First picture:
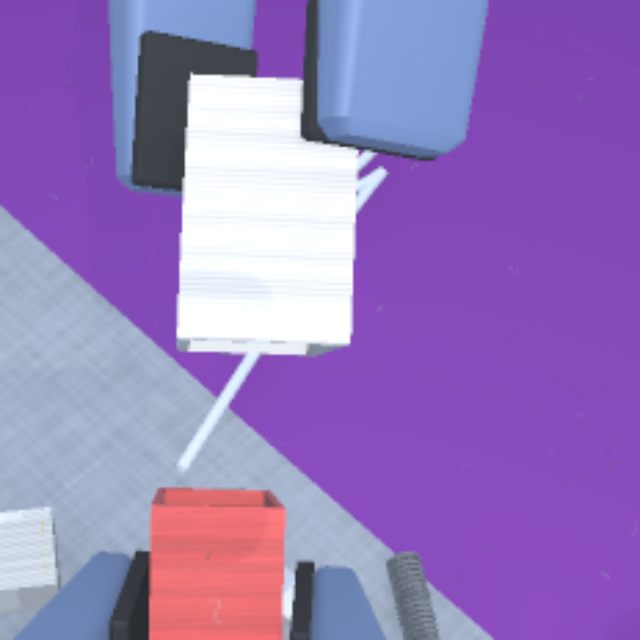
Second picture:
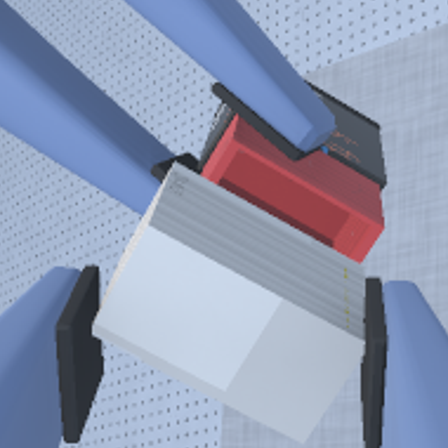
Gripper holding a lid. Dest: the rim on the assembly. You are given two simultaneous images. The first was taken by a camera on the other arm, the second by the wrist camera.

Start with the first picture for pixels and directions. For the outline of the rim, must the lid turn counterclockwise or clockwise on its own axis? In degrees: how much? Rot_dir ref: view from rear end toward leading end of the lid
clockwise, 1°
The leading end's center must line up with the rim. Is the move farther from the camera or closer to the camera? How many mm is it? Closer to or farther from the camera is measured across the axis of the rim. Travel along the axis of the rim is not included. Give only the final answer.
farther, 5.1 mm
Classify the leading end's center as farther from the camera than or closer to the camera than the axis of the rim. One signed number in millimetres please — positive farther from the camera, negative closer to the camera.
-5.1
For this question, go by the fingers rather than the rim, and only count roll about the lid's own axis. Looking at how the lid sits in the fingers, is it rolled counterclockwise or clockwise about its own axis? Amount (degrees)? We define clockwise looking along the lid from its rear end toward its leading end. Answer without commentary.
clockwise, 28°
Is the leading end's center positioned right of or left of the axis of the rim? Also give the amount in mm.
right, 4.0 mm
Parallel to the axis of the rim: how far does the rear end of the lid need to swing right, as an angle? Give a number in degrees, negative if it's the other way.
0
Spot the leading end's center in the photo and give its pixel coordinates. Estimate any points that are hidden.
(254, 348)
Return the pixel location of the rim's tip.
(216, 496)
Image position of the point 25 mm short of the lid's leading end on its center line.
(263, 135)
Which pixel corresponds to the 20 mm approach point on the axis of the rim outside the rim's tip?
(221, 328)
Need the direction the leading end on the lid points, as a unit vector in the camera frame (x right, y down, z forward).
[-0.03, 1.00, 0.05]
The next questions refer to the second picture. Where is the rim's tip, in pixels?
(287, 218)
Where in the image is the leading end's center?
(242, 260)
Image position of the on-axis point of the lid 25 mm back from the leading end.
(229, 330)
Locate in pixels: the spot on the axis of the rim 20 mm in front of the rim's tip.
(282, 263)
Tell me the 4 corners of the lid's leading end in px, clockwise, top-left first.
(175, 160), (364, 265), (306, 354), (121, 255)
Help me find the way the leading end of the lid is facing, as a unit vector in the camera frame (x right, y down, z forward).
[-0.08, -0.33, 0.94]
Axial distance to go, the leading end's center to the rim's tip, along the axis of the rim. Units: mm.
17.6 mm
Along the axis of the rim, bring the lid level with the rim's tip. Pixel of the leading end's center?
(249, 221)
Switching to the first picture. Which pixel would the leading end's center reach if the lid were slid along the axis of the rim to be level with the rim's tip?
(249, 500)
